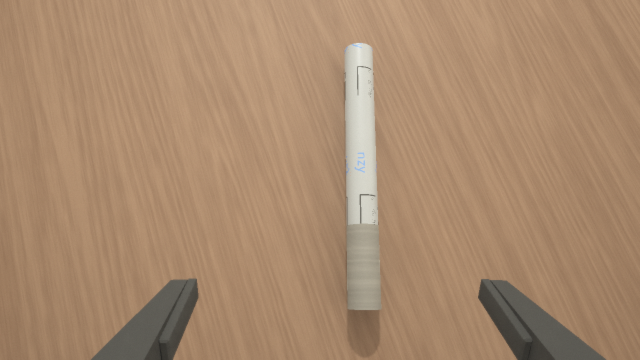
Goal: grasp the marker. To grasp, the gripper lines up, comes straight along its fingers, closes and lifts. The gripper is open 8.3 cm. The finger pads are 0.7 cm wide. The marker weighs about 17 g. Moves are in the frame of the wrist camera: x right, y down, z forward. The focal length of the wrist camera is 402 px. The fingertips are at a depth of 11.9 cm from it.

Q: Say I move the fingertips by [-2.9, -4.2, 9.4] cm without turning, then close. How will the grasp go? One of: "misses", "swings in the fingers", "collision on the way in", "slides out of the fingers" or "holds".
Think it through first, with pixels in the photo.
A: Open fingertips: [197, 160] and [355, 161]
Their height above the table: 0.6 cm
Way in: a finger hits the marker at [363, 175].
Answer: collision on the way in
